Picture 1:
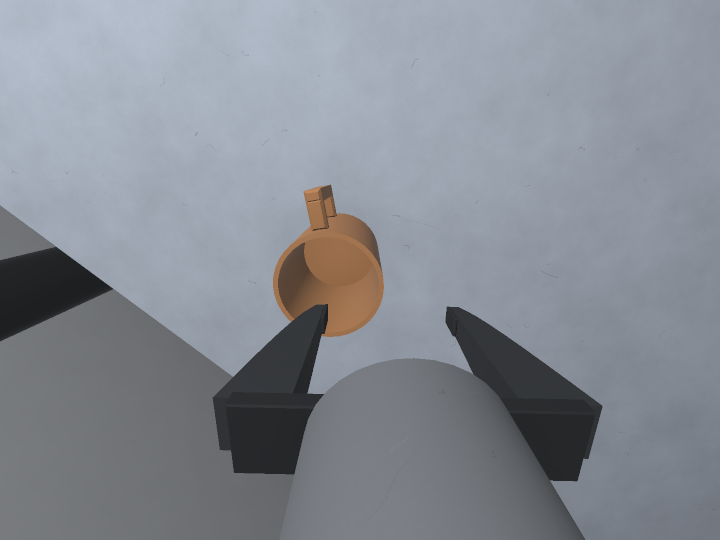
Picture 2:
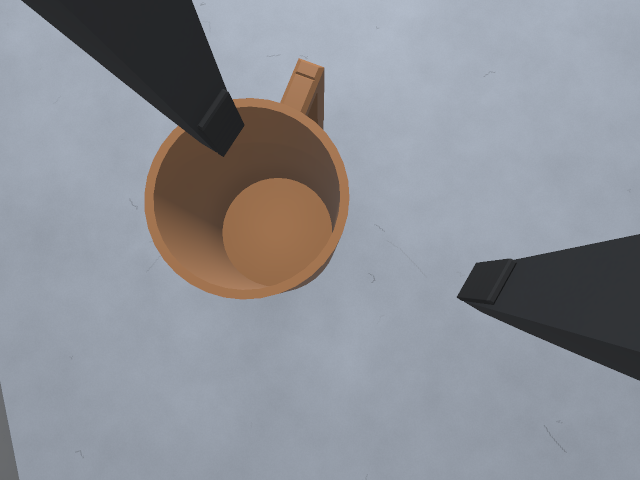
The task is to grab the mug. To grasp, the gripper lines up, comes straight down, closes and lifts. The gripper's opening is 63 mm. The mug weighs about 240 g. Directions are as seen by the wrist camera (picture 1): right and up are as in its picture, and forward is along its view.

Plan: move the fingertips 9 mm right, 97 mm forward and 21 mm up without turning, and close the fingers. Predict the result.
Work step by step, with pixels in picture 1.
Open fingertips: (350, 271) and (425, 273)
Their height above the table: 58 mm
Way in: clear.
The fingers overlap it by 47 mm from their tips.
Width at the pads: 3 mm
Once gripped, the pads press on it head-on.
Weight: about 240 g
Center of mass: (334, 257), 39 mm horizontally from the middle of where it's gripped
The pads can hold that.
Answer: It's held firmly, and lifts cleanly.

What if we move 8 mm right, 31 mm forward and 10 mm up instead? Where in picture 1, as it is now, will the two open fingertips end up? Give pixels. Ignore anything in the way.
(346, 289) and (446, 291)

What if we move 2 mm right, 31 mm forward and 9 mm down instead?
(336, 320) and (436, 322)
